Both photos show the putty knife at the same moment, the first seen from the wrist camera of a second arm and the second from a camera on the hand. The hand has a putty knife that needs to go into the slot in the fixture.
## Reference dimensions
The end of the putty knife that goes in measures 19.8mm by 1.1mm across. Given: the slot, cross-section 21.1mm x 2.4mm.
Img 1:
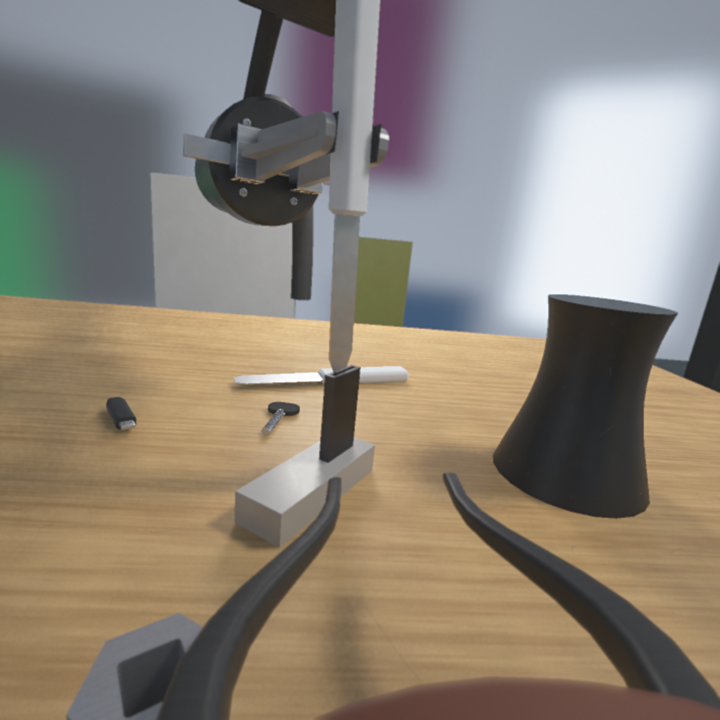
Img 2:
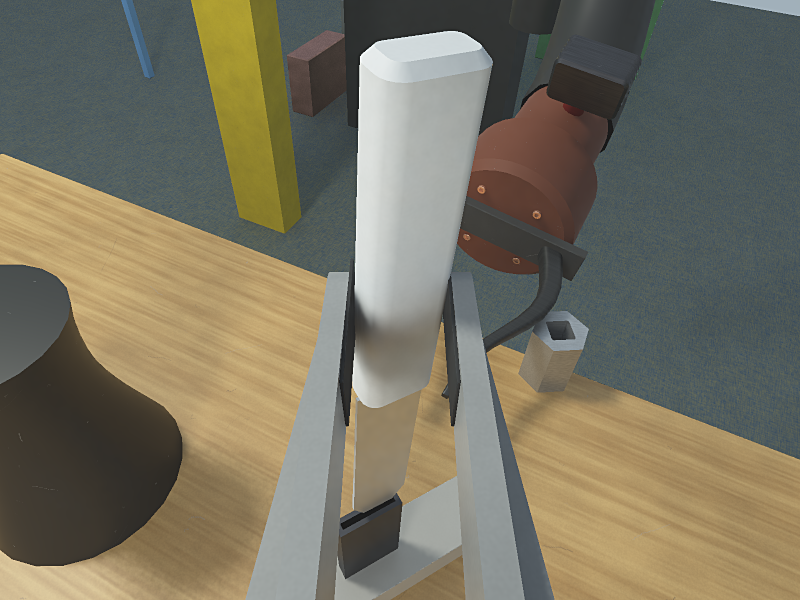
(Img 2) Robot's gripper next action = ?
Tilt the putty knife's top 2 degrees to the left, pivoting on its lower end. Move the putty knife 3 mm to the left and 2 mm toward the viewer. Then push it straight in.
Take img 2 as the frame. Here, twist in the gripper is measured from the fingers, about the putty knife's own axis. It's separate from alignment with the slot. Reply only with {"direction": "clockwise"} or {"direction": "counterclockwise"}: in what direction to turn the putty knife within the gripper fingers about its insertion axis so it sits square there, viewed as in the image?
{"direction": "clockwise"}
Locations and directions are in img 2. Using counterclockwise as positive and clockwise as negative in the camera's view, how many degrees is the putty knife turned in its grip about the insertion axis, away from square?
+30°
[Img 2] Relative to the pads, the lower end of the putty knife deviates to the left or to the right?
left
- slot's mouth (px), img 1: (343, 370)
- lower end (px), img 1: (340, 370)
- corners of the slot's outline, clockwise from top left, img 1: (329, 374), (352, 366), (356, 367), (333, 376)
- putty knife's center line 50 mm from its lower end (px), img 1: (345, 269)
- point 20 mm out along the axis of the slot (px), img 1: (346, 332)
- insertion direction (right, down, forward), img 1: [-0.09, 0.96, 0.28]
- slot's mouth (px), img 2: (368, 512)
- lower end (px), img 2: (377, 504)
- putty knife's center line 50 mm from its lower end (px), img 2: (385, 433)
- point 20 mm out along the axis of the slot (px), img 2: (368, 487)
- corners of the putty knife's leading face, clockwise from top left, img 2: (362, 511), (391, 496), (391, 498), (363, 513)
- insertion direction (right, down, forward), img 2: [-0.04, 0.69, 0.73]
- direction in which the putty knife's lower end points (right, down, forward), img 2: [-0.08, 0.69, 0.72]
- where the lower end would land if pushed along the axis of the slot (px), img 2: (377, 506)
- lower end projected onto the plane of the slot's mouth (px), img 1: (339, 372)
